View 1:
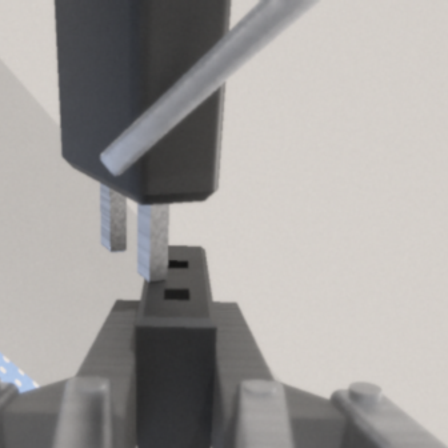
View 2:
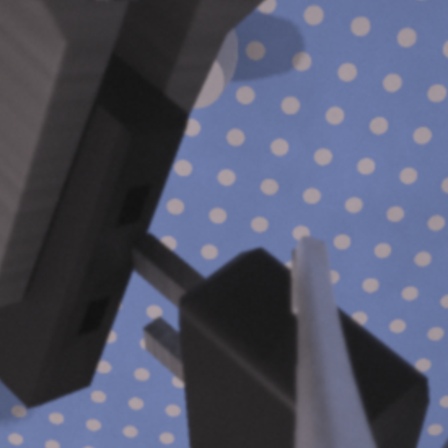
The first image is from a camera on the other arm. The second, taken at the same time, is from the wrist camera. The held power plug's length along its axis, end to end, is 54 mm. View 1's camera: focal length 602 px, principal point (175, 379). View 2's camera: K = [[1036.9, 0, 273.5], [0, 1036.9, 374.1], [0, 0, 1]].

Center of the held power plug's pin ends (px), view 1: (131, 262)
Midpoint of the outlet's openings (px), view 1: (177, 278)
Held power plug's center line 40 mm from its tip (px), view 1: (132, 57)
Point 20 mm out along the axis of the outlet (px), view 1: (179, 178)
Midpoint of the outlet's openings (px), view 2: (113, 262)
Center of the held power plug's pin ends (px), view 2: (145, 292)
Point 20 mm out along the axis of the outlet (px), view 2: (199, 341)
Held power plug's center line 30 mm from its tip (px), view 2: (270, 401)
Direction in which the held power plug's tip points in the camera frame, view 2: [-0.70, -0.60, 0.38]
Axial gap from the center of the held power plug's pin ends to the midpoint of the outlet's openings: 1 mm
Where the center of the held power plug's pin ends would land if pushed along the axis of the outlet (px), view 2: (142, 289)
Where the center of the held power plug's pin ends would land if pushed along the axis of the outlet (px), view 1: (131, 266)
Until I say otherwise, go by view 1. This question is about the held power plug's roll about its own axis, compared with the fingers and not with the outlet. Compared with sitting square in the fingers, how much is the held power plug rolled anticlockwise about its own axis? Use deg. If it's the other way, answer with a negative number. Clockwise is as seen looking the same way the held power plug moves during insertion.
27
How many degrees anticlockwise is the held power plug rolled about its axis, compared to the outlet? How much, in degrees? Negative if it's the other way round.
27
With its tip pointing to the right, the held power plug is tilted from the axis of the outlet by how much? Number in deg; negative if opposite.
-1
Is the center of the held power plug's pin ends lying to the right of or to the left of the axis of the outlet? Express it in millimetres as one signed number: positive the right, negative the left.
-10
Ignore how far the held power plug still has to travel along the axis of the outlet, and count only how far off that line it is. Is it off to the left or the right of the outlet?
left
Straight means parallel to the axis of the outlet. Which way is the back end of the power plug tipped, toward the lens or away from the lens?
Toward the lens
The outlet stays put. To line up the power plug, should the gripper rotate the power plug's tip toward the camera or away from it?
Rotate the tip 3° toward the camera.
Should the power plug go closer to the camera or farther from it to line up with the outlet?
Closer
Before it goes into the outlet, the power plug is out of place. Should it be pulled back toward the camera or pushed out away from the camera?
Pulled back
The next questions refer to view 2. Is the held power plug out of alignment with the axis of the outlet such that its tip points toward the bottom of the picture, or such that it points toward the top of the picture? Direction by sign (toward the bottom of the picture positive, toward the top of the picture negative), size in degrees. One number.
1
